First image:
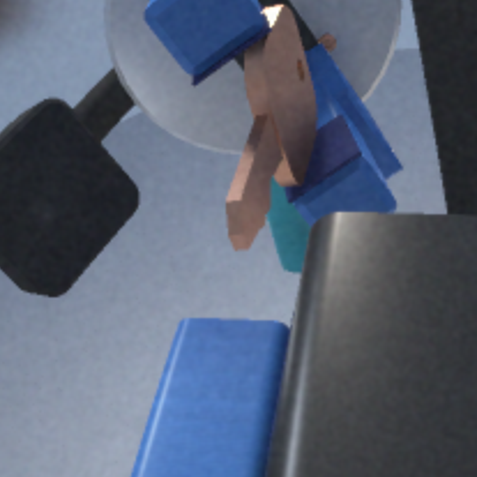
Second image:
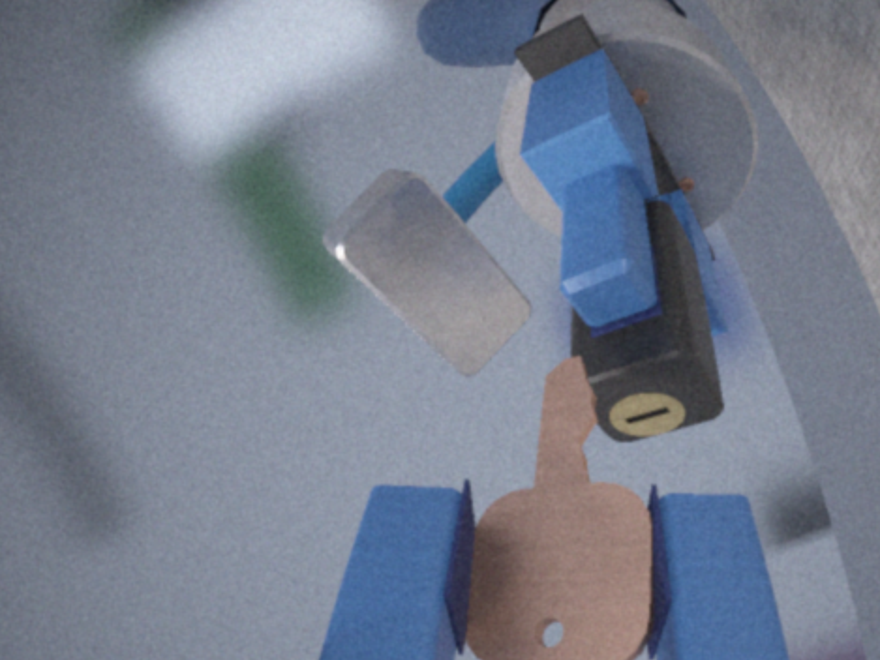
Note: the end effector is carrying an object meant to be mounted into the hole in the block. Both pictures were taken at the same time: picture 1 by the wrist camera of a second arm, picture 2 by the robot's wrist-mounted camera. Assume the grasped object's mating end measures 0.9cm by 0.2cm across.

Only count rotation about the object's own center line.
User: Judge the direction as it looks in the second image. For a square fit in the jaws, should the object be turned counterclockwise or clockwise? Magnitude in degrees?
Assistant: clockwise, 21 degrees
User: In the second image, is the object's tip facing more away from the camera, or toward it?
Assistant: away
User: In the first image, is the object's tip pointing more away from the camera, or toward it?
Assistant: toward
